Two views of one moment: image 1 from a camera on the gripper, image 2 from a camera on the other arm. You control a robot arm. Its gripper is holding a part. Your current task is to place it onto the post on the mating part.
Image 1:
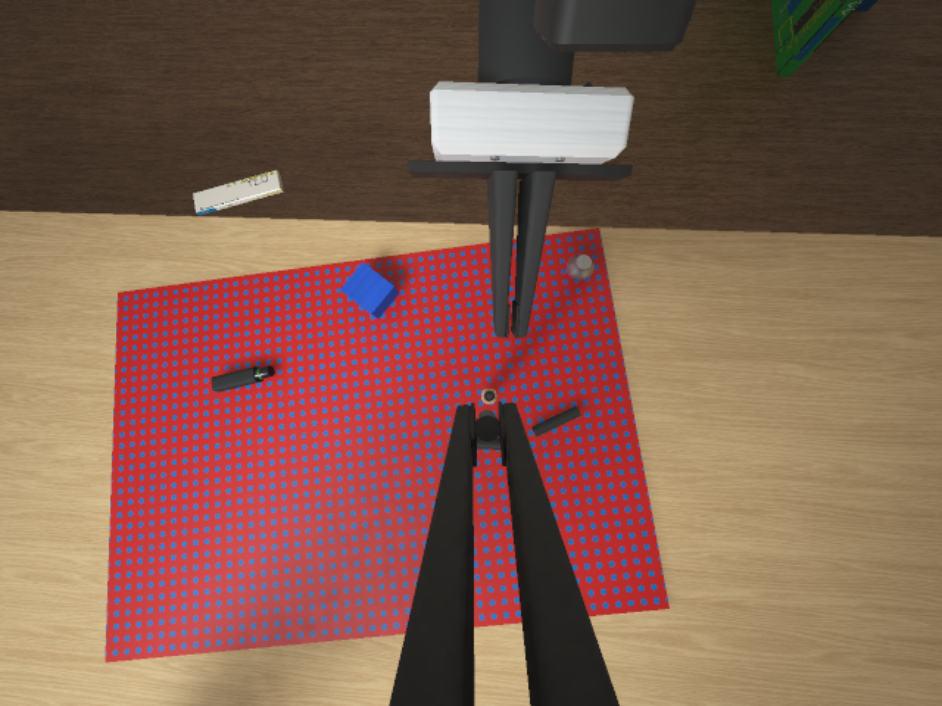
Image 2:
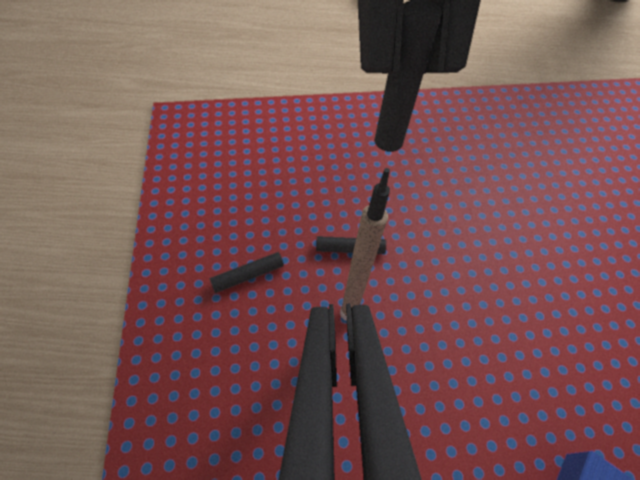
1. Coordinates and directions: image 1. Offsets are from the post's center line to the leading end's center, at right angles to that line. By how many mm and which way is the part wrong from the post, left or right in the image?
1.6 mm left
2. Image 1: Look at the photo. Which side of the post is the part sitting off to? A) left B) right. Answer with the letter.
A
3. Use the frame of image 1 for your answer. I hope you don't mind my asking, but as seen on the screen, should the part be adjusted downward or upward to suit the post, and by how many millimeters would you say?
Upward, 12.8 mm
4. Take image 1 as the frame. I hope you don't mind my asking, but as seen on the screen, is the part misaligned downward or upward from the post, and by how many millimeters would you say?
Downward, 12.8 mm
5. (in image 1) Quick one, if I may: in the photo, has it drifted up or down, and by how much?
Down, 12.8 mm
